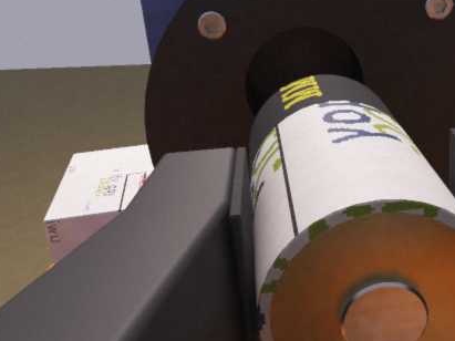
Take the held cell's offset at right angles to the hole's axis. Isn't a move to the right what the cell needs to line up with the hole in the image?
No
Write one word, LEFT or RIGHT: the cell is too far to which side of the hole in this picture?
RIGHT
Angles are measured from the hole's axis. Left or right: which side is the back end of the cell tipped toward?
Right
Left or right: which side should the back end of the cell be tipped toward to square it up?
Left
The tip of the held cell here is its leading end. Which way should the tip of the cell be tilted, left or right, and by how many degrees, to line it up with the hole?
Right, 2.3 degrees
